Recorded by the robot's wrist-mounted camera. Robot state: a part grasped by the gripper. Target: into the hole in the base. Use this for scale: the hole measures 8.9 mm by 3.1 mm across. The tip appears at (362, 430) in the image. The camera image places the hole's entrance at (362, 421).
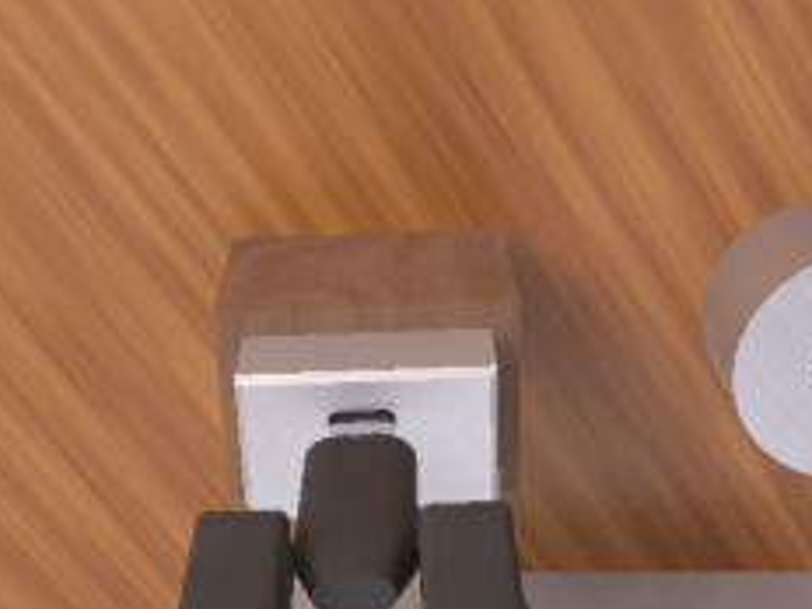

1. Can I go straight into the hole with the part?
Yes. It's lined up and straight, so guide it straight in.
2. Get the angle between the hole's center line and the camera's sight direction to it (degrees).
30.4°
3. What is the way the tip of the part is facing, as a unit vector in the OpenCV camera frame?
[-0.02, -0.36, 0.93]
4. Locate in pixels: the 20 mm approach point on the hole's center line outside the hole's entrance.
(358, 514)
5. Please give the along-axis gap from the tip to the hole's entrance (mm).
1.8 mm
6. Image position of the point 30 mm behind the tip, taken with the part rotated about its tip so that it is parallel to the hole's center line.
(356, 582)
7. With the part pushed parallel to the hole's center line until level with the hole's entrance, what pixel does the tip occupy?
(362, 422)
